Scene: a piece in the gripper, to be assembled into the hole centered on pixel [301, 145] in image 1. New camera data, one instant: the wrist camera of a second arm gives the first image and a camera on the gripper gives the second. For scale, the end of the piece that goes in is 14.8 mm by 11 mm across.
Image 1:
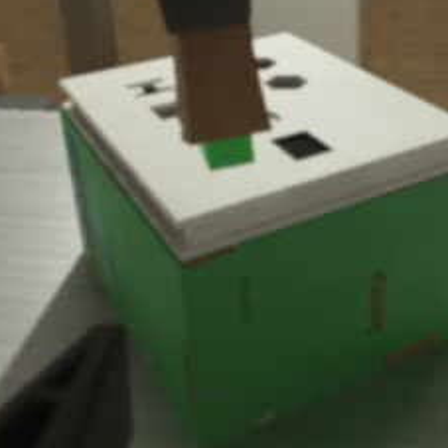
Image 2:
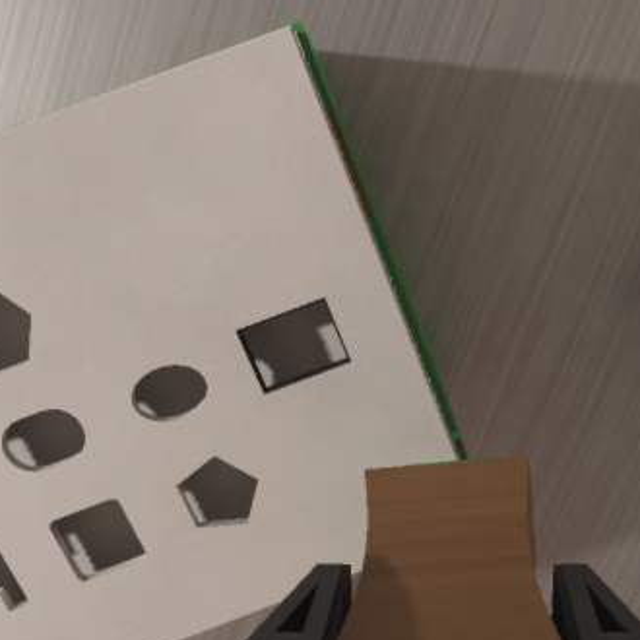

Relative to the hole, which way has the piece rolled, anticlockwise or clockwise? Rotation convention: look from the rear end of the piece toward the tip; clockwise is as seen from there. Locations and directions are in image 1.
clockwise

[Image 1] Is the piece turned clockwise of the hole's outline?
Yes.

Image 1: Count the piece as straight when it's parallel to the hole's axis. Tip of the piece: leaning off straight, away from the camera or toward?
Toward

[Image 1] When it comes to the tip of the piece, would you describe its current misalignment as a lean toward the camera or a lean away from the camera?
Toward

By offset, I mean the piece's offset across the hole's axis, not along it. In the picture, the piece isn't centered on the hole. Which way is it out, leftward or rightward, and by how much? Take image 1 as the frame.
Leftward, 19.4 mm

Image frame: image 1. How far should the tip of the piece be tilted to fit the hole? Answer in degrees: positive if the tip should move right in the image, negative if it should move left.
-4°

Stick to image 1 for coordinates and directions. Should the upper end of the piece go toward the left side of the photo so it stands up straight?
No

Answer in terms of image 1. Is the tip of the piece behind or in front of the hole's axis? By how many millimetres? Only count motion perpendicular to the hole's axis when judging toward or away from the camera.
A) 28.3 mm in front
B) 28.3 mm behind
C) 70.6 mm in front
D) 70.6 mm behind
A

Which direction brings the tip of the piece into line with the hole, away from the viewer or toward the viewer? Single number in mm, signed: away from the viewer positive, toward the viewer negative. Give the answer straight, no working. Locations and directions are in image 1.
28.3

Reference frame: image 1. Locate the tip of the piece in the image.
(226, 157)

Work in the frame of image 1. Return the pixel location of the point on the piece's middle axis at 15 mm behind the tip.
(218, 98)

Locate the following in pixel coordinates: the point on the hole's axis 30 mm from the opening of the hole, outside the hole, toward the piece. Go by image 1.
(297, 43)

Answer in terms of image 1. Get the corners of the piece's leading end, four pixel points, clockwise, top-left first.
(201, 152), (242, 145), (254, 163), (209, 171)

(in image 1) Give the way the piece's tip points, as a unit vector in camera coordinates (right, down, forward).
[0.11, 0.95, 0.29]

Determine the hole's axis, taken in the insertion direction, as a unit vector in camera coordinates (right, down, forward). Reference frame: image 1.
[0.04, 0.92, 0.39]

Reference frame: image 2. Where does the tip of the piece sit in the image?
(452, 489)

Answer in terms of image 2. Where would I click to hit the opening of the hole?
(294, 346)

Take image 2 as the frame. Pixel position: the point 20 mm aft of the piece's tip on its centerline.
(452, 556)

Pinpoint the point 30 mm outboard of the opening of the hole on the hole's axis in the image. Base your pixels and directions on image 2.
(279, 405)

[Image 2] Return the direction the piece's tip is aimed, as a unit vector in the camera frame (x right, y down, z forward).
[0.00, -0.30, 0.95]

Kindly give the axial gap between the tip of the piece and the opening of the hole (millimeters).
11.5 mm

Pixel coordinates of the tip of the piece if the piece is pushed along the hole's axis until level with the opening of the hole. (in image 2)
(444, 461)

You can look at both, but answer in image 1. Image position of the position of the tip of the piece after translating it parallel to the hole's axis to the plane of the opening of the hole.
(230, 199)
